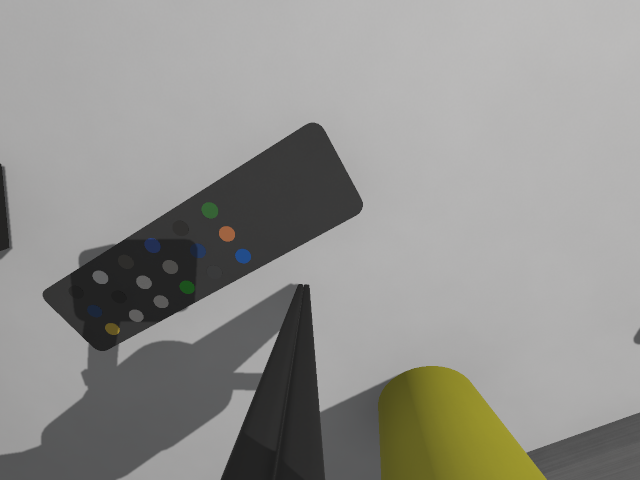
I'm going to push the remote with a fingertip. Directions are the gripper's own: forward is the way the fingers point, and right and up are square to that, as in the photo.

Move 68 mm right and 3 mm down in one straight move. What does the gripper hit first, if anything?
Nothing
